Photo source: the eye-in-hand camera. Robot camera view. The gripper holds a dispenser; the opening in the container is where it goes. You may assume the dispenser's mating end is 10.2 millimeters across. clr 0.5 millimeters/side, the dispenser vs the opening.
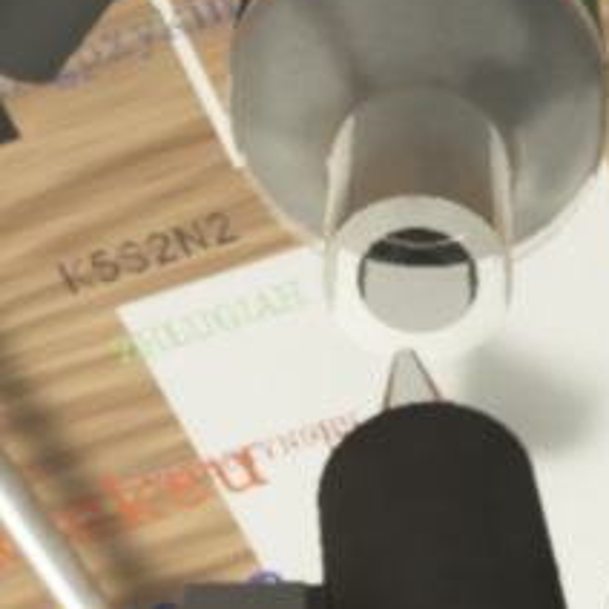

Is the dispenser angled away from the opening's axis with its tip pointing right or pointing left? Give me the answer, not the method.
left
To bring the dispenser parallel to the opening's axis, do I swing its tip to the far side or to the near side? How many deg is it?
near side, 4°
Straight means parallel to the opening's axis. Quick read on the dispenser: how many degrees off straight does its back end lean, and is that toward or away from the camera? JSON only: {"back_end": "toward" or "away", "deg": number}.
{"back_end": "toward", "deg": 4}
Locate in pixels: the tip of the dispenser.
(405, 357)
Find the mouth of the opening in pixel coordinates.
(417, 281)
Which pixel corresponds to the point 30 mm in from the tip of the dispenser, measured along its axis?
(436, 549)
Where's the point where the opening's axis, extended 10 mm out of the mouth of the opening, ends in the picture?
(416, 339)
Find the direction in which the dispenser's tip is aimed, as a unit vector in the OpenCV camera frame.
[-0.18, -0.55, 0.81]
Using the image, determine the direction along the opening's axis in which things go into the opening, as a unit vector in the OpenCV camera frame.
[-0.09, -0.61, 0.79]
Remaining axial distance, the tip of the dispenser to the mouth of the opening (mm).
13.7 mm
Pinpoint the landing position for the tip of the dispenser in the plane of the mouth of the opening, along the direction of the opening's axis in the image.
(407, 277)
